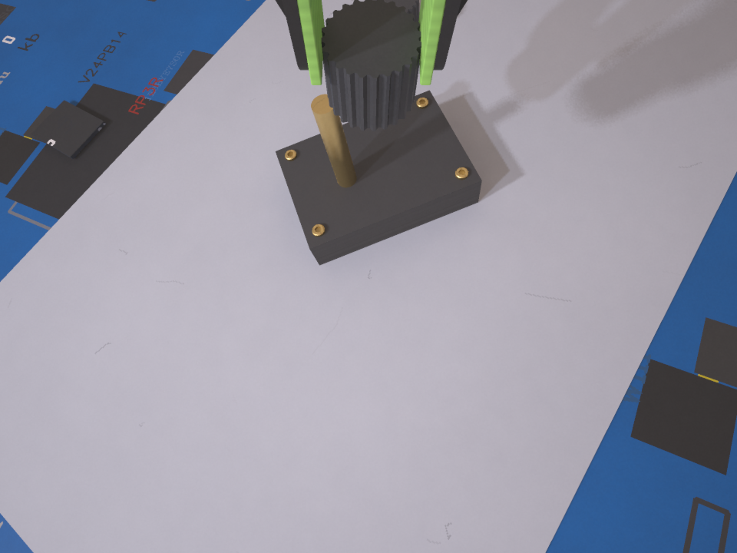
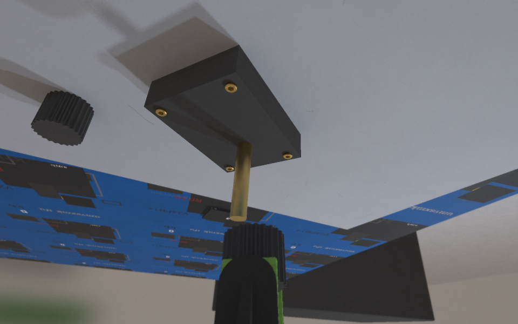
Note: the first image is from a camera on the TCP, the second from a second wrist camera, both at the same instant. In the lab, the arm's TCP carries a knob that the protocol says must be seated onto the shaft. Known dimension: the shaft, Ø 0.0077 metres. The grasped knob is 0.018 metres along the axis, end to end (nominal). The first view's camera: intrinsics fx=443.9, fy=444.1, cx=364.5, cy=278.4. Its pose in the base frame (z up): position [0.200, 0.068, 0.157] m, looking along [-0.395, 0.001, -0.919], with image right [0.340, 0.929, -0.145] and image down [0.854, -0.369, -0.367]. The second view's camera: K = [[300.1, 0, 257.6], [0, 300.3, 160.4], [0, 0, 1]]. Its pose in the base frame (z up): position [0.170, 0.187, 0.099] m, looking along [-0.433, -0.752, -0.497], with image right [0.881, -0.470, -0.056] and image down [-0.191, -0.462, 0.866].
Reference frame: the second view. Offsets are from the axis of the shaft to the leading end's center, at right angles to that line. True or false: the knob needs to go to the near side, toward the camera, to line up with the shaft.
False
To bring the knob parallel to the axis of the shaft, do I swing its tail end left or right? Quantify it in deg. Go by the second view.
2° left
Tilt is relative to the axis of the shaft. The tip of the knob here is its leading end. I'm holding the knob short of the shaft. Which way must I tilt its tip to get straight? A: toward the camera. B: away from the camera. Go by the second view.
A
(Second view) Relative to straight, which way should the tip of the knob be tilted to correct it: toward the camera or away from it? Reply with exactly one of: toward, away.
toward
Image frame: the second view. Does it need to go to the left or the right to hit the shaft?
left
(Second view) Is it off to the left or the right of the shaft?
right
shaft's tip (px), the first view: (323, 104)
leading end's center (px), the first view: (371, 94)
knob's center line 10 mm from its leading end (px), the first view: (371, 65)
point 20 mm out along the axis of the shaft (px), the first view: (305, 48)
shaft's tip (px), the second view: (237, 218)
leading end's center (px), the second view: (254, 236)
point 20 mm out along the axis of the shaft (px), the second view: (233, 264)
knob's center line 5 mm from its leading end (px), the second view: (253, 249)
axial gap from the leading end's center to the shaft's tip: 12.7 mm
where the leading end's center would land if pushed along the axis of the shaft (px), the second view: (256, 205)
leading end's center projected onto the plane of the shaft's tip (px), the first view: (376, 127)
